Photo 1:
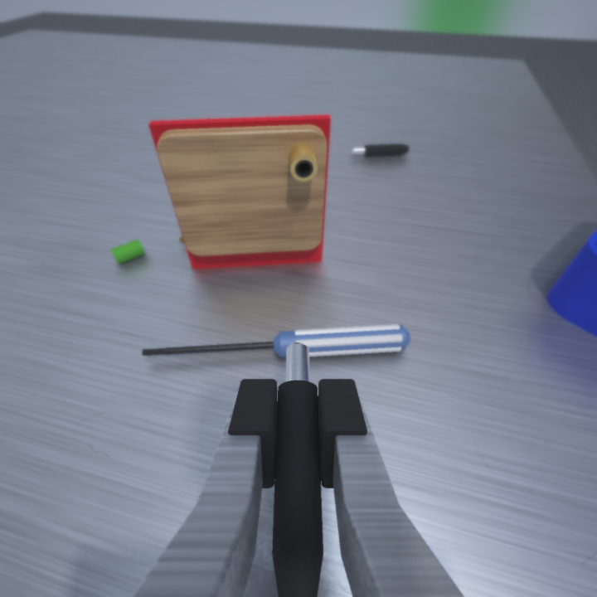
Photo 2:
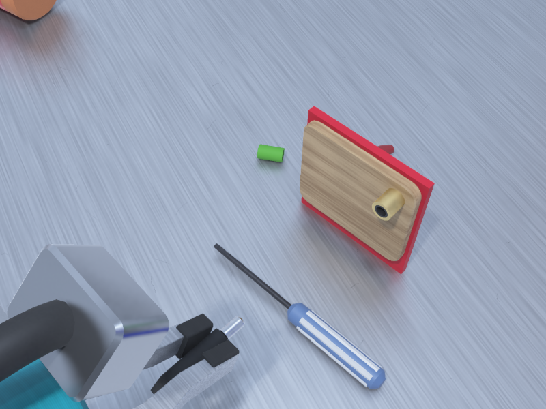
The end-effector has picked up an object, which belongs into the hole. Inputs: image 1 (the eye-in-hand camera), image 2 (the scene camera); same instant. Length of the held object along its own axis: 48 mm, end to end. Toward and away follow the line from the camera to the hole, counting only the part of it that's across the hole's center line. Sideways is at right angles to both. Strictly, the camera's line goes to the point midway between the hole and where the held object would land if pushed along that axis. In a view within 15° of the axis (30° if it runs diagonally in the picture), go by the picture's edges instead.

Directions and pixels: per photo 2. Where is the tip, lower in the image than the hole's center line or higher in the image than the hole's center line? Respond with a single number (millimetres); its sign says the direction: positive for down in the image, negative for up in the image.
-9.2

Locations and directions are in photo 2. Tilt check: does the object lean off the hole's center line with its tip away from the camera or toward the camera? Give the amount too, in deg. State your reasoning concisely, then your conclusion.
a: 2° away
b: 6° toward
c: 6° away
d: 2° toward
If it were straight, the object would be seen about 72° from end-on
It's seen about 78° from end-on
Its rear end leans 78 - 72 = 6° away from the camera, so its tip points toward the camera
So: b

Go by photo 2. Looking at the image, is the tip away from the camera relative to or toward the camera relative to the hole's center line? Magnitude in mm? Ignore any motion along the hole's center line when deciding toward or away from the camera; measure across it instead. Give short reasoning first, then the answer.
Photo 2: tip at [241, 319], hole at [381, 211]
Photo 1: tip at [297, 346], hole at [304, 168]
Let g be the gap along the axis, d the offset away from photo 2's camera, and s the offset downward in photo 2
s ≈ -9.2 mm
In photo 2 it looks 76.6 mm out along the axis: 0.84 g + 0.54 d + 0.01 s = 76.6
In photo 1 it looks -9.7 mm across the axis (right is positive): -0.5 d + 0.87 s = -9.7
Solving: g = 89.1 mm, d = 3.4 mm
So: away, 3.4 mm
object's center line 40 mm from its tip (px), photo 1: [297, 543]
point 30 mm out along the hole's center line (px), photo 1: [311, 209]
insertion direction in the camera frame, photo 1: [-0.08, -0.73, 0.68]
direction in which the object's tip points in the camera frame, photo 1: [0.00, -0.79, 0.61]
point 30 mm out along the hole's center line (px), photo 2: [343, 249]
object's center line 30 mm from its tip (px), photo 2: [188, 365]
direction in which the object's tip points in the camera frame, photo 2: [0.73, -0.59, 0.34]
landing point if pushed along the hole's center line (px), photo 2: [365, 200]
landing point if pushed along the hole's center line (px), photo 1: [280, 170]
